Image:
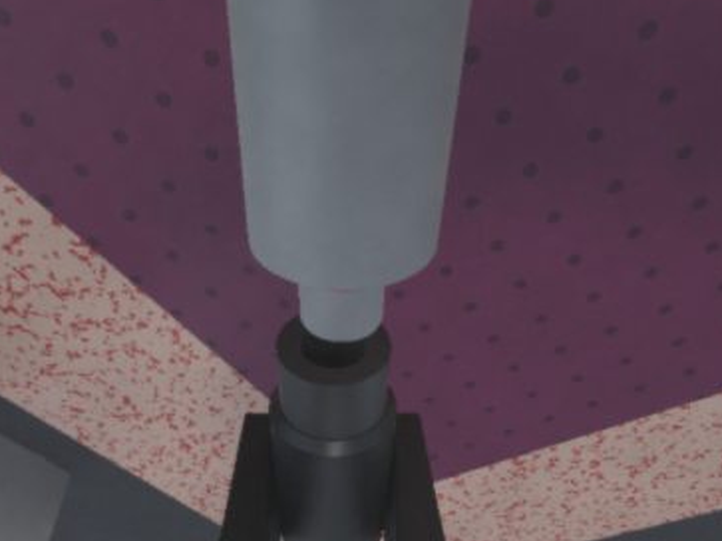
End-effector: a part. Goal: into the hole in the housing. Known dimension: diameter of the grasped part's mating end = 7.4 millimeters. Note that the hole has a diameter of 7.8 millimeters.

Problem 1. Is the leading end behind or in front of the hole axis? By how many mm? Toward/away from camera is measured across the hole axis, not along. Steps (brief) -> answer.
Leading end at (341, 317), hole at (333, 344)
Gap along the axis ≈ 11.6 mm
Pushed straight in, it lands at (339, 405)
Its miss has a component of 61.3 px toward the viewer
Scale that way ≈ 6.5 px/mm
Offset = 61.3 / 6.5 = 9.4 mm
So: 9.4 mm in front

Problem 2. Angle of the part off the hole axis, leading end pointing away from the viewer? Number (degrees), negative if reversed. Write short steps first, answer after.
Leading end at (341, 317)
20 mm back along its center line: (347, 69)
If it were straight, that would be at (346, 78)
The difference has a component of 10.3 px away from the viewer
At about 6.73 px/mm, that's 10.3 / 6.73 = 1.5 mm
Its back end leans asin(1.5 / 20) = 4° that way, so its leading end points toward the viewer
So: -4

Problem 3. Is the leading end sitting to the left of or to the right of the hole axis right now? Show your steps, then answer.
Leading end at (341, 317), hole at (333, 344)
Gap along the axis ≈ 11.6 mm
Pushed straight in, it lands at (339, 405)
Its miss has a component of 6.6 px to the right
Scale that way ≈ 9.16 px/mm
Offset = 6.6 / 9.16 = 0.7 mm
So: right
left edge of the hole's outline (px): (299, 343)
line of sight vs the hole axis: 48°
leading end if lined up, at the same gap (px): (334, 254)
